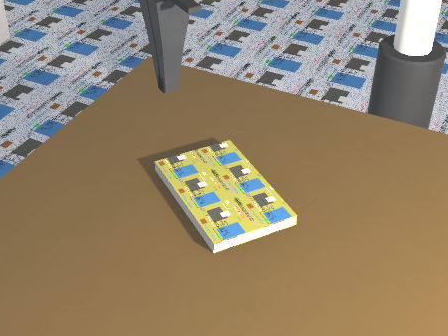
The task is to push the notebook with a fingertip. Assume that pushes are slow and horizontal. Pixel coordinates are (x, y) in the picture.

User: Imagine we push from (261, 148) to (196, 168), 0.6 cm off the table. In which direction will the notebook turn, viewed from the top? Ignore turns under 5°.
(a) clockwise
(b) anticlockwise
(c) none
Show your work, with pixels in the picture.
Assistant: In the picture, it goes mostly left.
The center of mass is at (222, 191).
The push's line passes above the center of mass.
Pushing left, above the center of mass, turns it counterclockwise.
Answer: b
